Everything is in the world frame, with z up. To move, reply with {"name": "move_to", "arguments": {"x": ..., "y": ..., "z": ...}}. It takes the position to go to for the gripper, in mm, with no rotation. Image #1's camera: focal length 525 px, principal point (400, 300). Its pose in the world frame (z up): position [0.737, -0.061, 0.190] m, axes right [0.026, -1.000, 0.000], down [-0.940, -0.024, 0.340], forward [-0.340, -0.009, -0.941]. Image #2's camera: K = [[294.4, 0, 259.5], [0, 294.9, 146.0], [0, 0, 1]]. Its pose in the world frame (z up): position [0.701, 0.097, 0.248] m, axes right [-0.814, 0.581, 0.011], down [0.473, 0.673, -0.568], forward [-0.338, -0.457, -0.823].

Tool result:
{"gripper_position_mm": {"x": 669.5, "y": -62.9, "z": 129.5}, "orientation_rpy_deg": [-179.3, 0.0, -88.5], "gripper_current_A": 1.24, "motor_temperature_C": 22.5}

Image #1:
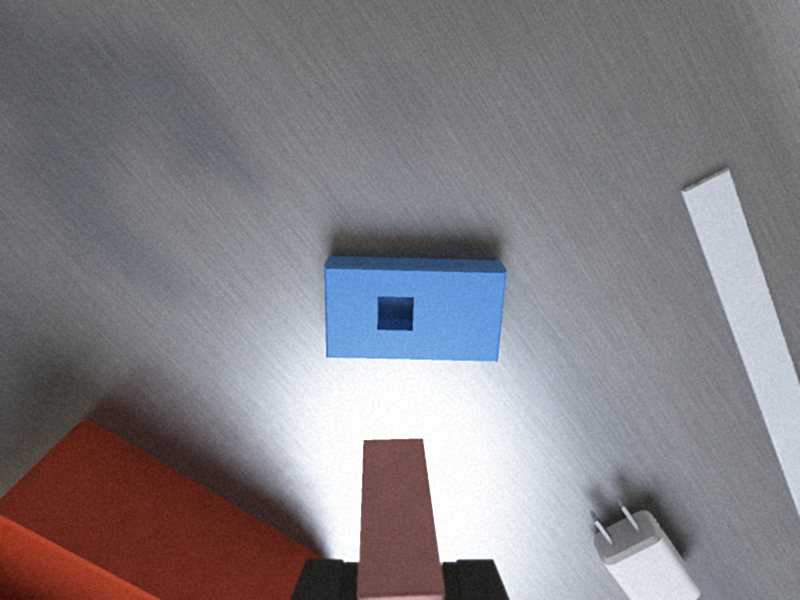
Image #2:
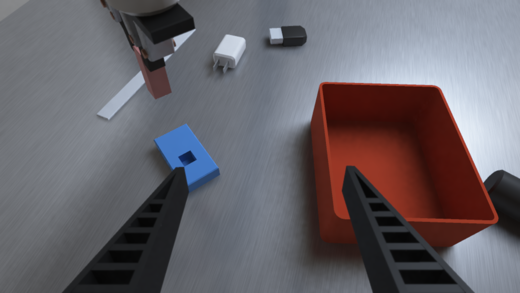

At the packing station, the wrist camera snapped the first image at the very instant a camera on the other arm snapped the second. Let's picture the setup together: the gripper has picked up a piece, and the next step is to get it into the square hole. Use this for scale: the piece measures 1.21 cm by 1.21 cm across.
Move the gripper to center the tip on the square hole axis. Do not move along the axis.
{"name": "move_to", "arguments": {"x": 667.2, "y": -62.7, "z": 129.5}}
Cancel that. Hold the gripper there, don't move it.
{"name": "move_to", "arguments": {"x": 669.5, "y": -62.9, "z": 129.5}}
